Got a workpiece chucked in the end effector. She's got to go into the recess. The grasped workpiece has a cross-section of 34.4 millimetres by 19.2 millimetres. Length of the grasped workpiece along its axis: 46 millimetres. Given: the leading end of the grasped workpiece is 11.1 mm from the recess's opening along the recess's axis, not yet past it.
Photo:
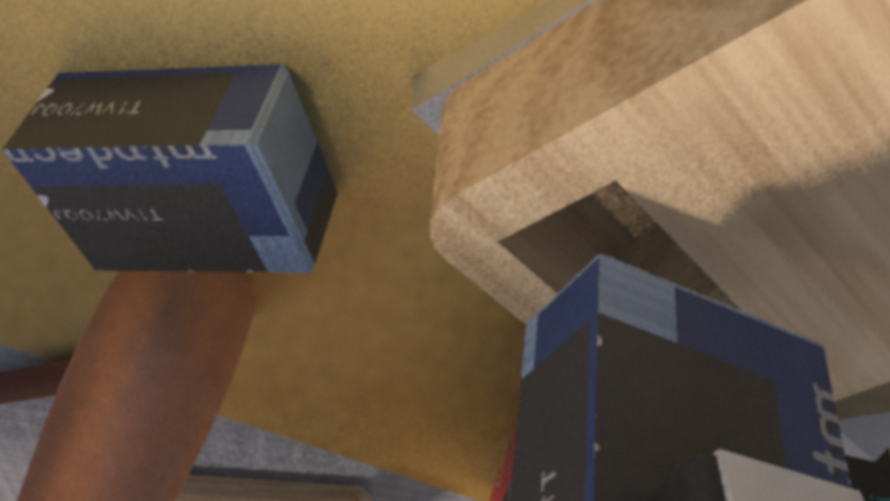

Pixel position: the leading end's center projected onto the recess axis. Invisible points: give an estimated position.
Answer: (632, 342)
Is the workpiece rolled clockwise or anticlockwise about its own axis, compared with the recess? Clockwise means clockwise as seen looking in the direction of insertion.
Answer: Anticlockwise
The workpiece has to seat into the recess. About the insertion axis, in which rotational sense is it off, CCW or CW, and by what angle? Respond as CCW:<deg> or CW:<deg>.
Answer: CCW:25
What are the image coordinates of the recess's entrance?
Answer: (624, 277)
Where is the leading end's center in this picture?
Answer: (672, 327)
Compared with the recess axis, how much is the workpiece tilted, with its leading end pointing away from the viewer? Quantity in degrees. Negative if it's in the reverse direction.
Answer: -3
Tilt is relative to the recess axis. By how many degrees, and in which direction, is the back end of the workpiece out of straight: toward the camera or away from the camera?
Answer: 3°, away from the camera
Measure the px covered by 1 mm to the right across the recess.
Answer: 6.8
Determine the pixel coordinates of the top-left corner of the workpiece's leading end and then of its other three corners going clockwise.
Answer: (536, 316), (602, 253), (811, 339), (731, 390)
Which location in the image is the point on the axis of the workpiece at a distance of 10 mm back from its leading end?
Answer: (675, 397)
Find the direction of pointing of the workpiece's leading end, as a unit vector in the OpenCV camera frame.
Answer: [0.11, -0.66, 0.74]
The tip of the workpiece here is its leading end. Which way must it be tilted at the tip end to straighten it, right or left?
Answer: left
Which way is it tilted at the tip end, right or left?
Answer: right
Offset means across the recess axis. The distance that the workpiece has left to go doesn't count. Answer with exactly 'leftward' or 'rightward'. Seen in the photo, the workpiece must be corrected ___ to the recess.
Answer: leftward
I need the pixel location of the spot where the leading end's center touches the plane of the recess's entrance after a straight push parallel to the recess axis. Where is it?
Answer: (660, 262)
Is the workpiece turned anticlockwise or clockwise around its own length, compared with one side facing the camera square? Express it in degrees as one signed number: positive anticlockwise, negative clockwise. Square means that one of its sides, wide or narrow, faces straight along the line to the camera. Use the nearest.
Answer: -36
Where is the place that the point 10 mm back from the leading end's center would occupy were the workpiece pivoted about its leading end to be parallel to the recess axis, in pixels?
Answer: (684, 395)
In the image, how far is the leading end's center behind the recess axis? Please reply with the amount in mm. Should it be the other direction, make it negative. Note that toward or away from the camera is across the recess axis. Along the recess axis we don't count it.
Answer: -2.4
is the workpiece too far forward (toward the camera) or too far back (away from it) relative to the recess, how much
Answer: too far forward, 2.4 mm
